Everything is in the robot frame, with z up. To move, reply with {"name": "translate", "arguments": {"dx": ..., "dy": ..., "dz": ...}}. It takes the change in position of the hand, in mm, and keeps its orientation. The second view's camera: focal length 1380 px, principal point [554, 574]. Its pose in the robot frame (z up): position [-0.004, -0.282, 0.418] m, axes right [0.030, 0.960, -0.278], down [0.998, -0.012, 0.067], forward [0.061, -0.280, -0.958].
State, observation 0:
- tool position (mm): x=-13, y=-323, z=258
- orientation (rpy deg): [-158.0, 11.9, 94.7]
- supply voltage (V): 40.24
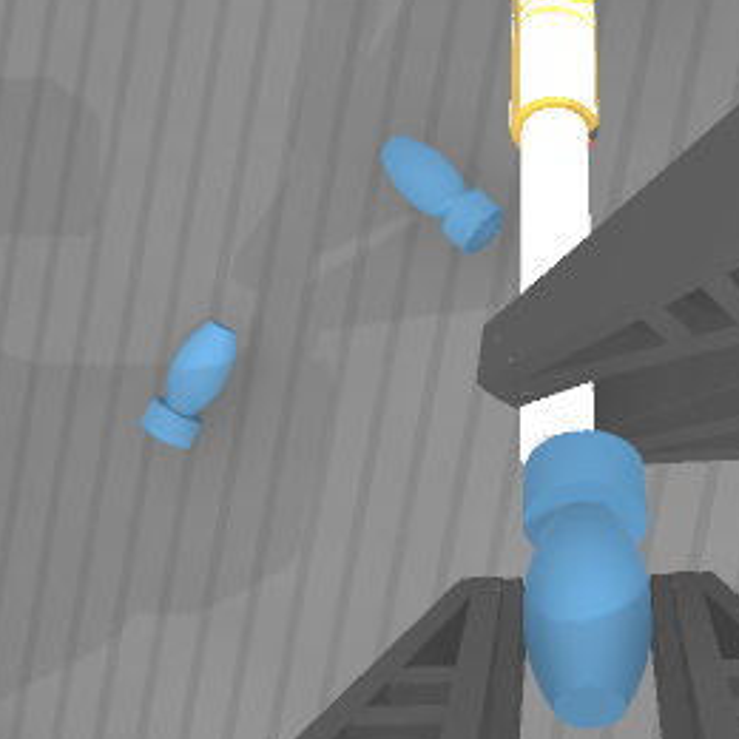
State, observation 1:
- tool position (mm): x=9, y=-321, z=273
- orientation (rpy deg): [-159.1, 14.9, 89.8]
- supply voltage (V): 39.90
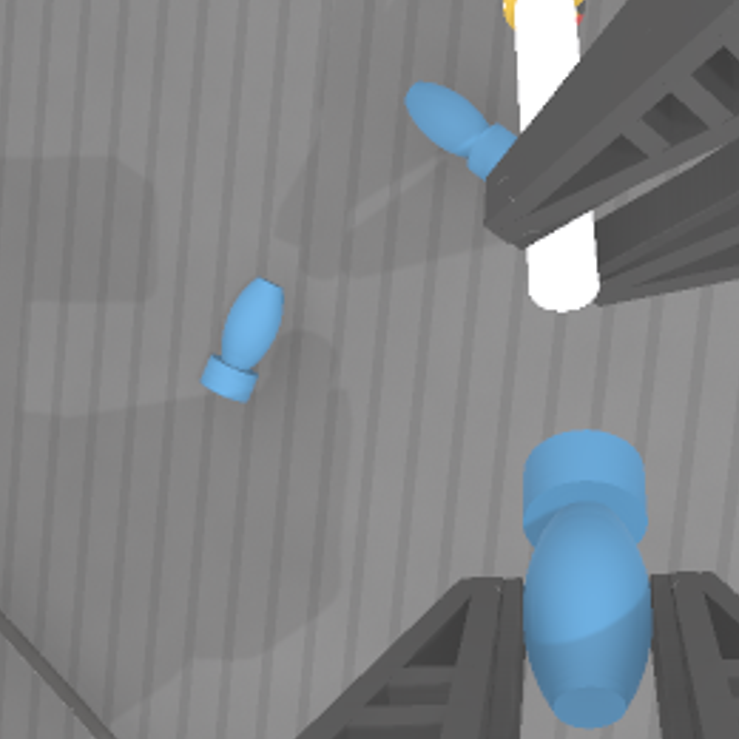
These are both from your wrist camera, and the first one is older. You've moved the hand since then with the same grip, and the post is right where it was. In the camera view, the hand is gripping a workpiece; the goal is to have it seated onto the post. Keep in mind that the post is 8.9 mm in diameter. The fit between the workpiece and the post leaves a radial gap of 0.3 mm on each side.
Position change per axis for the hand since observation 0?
x=22, y=2, z=15
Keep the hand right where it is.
{"name": "translate", "arguments": {"dx": 0, "dy": 0, "dz": 0}}
